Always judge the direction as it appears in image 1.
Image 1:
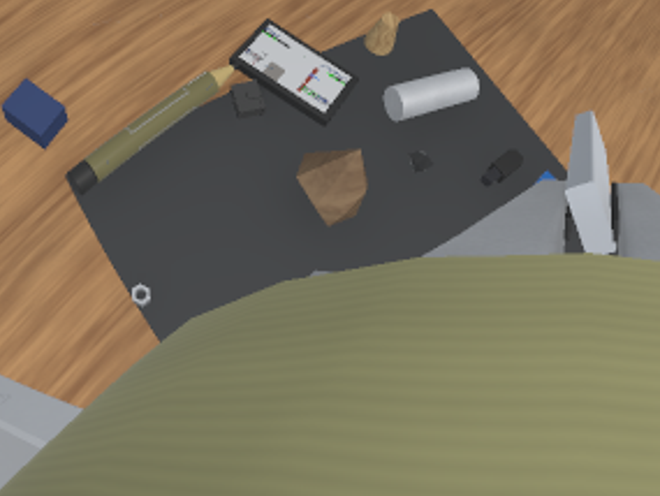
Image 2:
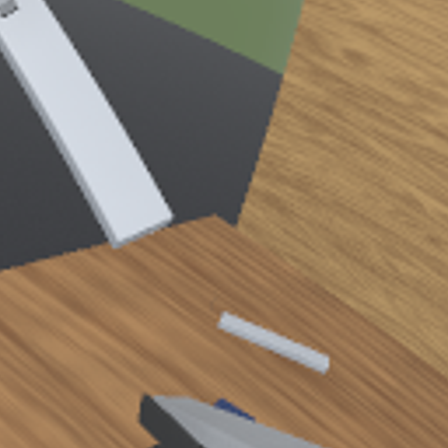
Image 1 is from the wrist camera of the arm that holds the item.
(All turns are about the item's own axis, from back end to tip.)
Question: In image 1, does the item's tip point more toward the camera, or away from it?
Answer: Away

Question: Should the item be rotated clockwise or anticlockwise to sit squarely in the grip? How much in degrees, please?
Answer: Clockwise, 20°

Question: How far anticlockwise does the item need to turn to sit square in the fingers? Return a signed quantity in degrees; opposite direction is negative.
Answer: -20
